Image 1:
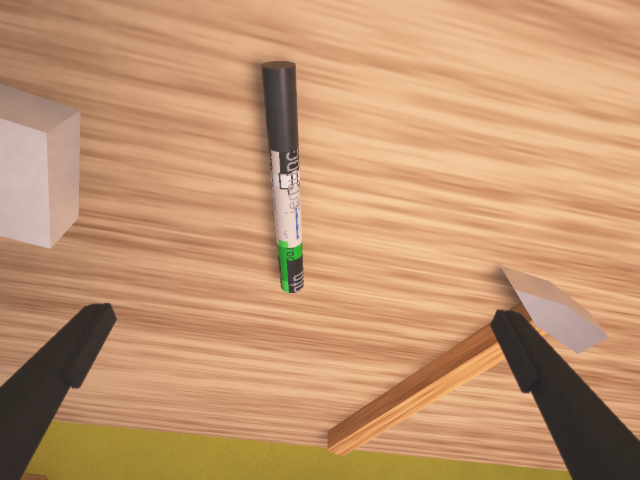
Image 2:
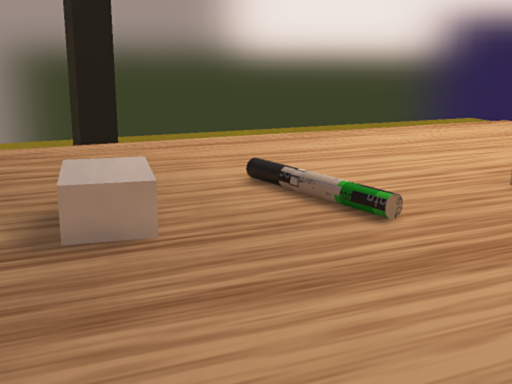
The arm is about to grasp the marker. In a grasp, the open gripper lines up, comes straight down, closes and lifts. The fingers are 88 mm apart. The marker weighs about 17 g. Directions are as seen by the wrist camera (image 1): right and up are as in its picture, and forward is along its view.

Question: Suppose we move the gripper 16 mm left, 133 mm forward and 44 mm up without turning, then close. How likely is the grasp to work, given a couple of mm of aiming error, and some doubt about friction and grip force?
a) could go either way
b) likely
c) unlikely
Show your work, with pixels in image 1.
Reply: Open fingertips: (209, 192) and (361, 196)
Their height above the table: 6 mm
Way in: clear.
The fingers overlap it by 10 mm from their tips.
Width at the pads: 15 mm
Once gripped, the pads press on it head-on.
Weight: about 17 g
Center of mass: (286, 194), 1 mm horizontally from the middle of where it's gripped
The pads can hold that.
Answer: b
